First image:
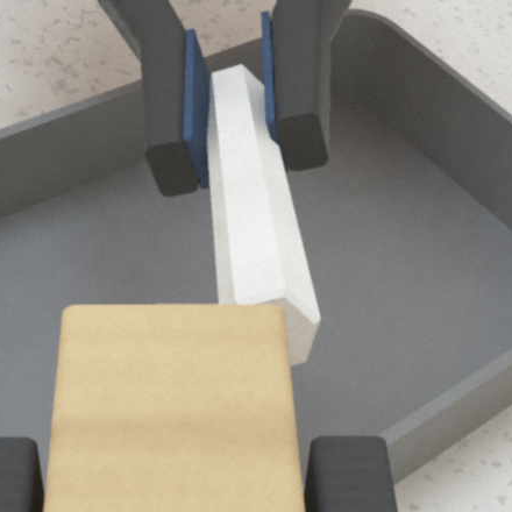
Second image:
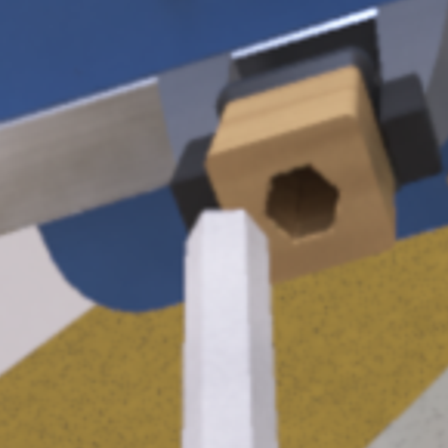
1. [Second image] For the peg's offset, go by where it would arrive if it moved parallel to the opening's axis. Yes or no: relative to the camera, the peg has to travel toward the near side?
Yes

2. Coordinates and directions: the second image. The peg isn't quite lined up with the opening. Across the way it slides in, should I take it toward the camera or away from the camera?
toward

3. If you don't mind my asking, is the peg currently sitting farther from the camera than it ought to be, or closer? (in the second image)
farther

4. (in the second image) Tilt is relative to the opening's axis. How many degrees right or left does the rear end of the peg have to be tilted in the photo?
9° left.

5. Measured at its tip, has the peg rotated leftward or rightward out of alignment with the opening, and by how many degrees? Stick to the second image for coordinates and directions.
Leftward, 9°

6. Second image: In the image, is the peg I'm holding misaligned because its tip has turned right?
No

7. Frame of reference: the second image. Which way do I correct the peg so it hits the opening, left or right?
right

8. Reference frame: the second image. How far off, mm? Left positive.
7.6 mm

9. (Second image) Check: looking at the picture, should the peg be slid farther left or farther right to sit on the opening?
Farther right

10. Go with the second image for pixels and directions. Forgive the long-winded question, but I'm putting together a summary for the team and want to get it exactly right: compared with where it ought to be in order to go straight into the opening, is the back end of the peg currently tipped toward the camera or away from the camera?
Away

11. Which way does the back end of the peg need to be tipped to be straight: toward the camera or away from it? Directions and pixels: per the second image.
The back end needs to be tipped toward the camera.

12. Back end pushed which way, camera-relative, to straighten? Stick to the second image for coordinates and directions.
Toward the camera.

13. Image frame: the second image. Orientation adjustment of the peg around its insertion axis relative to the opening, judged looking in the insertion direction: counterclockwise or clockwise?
counterclockwise

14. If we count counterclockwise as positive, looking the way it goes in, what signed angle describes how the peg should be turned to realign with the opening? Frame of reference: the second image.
16°

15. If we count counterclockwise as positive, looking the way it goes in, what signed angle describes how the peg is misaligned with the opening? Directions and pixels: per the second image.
-16°
